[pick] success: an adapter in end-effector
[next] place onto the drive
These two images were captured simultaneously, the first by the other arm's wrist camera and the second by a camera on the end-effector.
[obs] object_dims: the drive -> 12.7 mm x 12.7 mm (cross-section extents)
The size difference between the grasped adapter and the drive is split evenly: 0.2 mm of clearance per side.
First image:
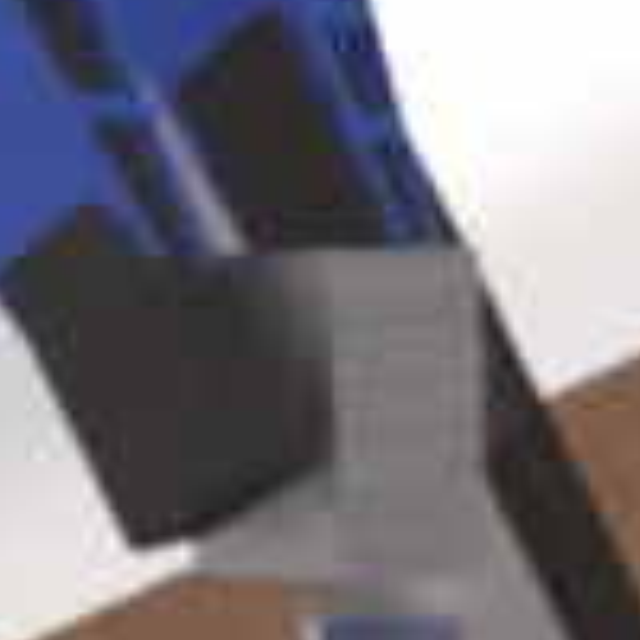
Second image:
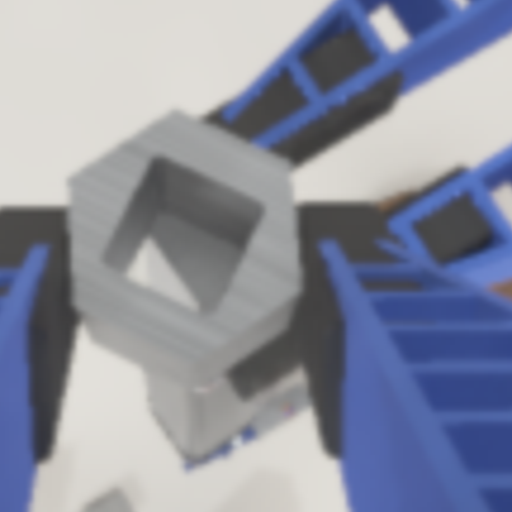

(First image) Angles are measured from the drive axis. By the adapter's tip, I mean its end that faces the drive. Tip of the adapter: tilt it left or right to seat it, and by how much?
Left by 1.9°

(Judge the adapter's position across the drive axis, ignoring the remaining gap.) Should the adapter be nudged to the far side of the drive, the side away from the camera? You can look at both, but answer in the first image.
No

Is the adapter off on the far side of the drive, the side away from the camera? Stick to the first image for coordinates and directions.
Yes

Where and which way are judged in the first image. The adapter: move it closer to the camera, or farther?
Closer

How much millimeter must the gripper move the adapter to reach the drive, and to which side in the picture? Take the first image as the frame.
3.7 mm to the right
